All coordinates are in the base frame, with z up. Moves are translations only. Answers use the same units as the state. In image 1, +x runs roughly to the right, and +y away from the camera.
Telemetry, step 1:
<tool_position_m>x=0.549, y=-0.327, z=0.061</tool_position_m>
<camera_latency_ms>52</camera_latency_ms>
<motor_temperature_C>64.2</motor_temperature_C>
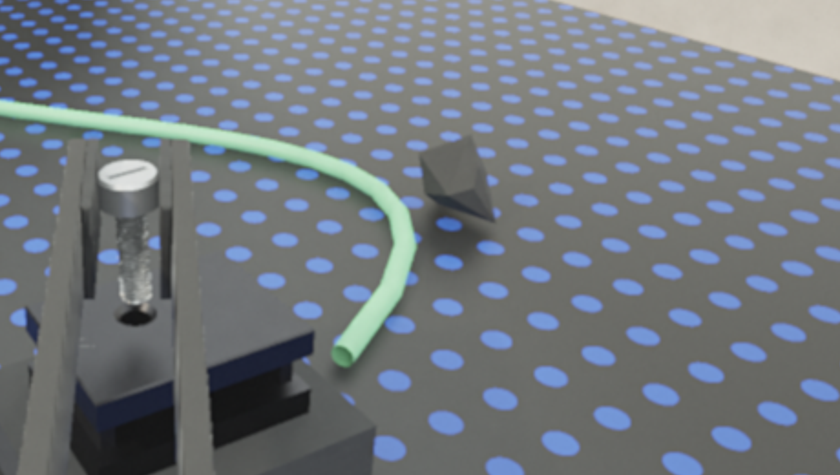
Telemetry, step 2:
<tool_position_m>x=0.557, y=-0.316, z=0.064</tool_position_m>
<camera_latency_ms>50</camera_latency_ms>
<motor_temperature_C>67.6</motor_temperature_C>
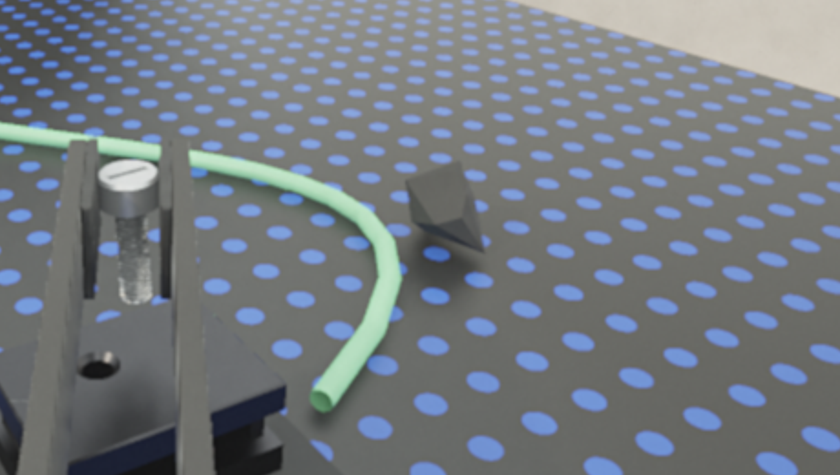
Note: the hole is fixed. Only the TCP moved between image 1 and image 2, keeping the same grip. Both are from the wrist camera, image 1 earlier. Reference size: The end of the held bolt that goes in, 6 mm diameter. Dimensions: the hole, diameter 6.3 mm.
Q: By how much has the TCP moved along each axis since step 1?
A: x=0.008, y=0.011, z=0.003

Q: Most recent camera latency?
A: 50 ms

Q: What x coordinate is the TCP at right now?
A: 0.557
